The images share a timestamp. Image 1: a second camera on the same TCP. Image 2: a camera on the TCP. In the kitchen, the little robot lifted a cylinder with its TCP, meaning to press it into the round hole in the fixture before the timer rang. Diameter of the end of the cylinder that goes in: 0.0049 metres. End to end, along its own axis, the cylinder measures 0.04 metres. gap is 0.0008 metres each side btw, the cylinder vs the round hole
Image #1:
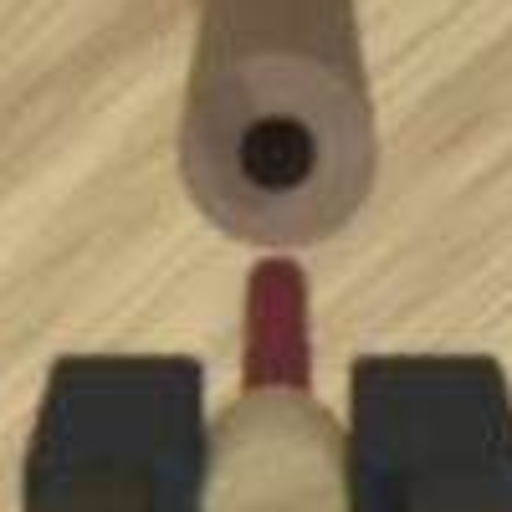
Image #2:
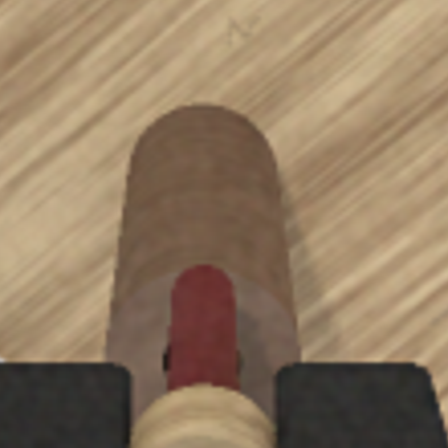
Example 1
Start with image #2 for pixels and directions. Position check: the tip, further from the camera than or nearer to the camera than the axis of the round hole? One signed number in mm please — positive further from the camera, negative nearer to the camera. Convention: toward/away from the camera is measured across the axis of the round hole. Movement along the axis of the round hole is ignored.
-8.5

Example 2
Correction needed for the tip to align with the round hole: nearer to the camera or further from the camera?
further
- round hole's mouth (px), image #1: (277, 153)
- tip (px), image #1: (276, 285)
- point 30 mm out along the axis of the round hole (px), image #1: (277, 272)
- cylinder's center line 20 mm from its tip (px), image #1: (276, 381)
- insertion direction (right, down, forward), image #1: [0.00, -0.26, 0.96]
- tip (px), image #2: (203, 295)
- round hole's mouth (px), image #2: (202, 363)
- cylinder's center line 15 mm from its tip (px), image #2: (203, 360)
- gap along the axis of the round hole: 7.8 mm
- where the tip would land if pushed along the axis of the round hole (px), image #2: (203, 264)
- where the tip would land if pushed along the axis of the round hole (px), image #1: (276, 253)

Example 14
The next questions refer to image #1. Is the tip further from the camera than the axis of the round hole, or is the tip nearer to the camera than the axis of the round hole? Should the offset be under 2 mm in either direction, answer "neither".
further

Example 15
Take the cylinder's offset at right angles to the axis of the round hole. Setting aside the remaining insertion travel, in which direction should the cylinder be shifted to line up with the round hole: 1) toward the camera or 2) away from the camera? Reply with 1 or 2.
1
